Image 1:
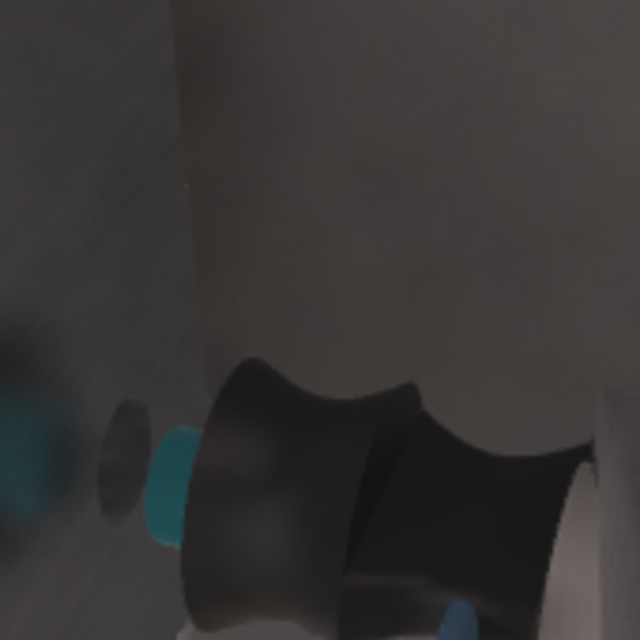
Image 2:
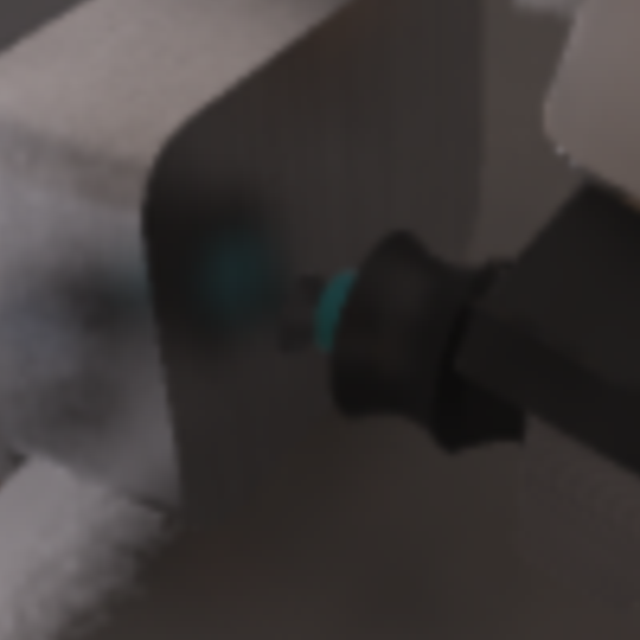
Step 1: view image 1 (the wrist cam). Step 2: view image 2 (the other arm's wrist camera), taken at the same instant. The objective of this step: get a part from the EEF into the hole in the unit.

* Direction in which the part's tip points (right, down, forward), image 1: [-0.94, -0.22, 0.28]
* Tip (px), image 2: [336, 311]
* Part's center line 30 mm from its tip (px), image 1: [561, 560]
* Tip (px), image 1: [167, 484]

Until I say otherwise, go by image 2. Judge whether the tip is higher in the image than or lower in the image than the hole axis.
Higher

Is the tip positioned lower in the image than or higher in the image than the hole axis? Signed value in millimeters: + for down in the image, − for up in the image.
-2
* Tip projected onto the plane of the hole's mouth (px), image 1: [115, 474]
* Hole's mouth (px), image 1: [125, 460]
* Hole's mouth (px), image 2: [302, 315]
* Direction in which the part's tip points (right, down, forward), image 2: [-0.89, -0.29, 0.36]

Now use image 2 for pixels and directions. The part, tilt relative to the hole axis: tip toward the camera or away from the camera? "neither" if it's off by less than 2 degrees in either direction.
neither

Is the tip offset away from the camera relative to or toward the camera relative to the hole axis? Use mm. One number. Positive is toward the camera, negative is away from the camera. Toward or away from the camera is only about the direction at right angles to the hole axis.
1

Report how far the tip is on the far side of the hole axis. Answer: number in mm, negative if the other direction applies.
-1
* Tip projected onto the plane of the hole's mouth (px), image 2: [301, 300]
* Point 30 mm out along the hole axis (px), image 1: [506, 533]
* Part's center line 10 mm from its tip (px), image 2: [418, 337]
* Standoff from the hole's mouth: 4 mm
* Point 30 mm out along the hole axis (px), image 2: [555, 396]
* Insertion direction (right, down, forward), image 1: [-0.94, -0.22, 0.28]

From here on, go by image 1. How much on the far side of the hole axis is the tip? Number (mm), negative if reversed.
-2

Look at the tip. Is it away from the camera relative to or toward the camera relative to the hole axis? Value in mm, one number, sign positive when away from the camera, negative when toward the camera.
-2
